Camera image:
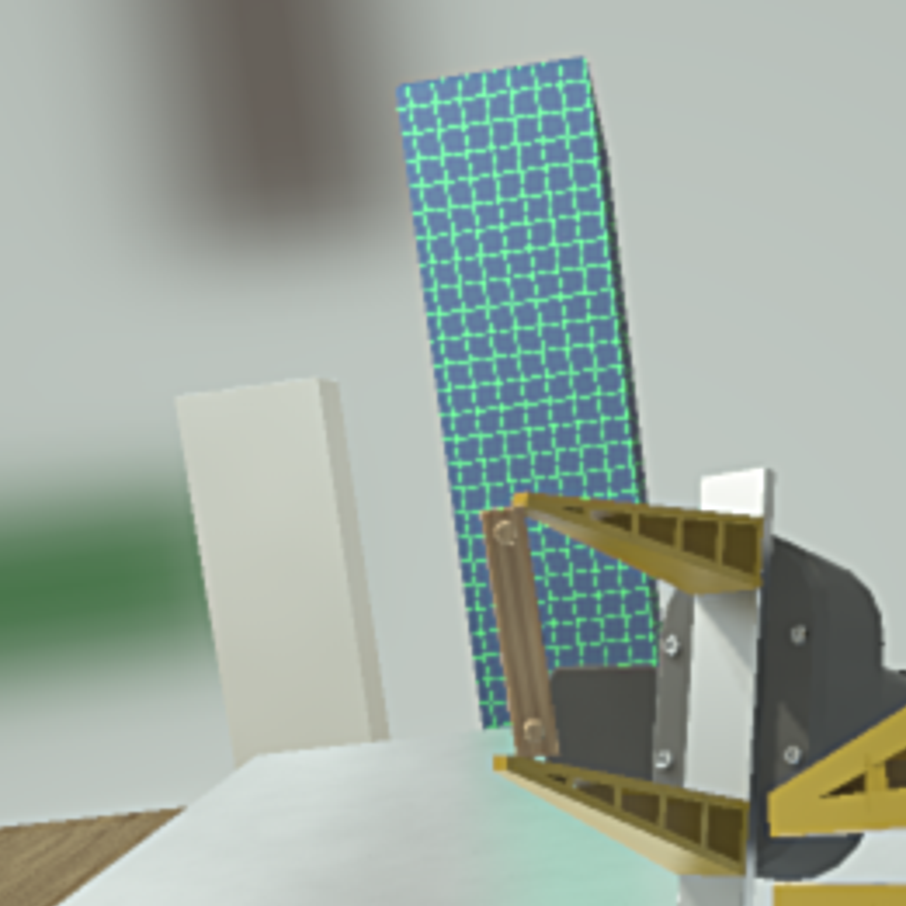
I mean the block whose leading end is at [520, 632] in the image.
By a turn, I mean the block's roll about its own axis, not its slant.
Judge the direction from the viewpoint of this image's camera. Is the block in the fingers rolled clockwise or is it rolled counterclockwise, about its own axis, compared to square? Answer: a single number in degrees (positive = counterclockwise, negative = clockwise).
13

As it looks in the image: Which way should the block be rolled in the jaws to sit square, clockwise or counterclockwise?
Clockwise
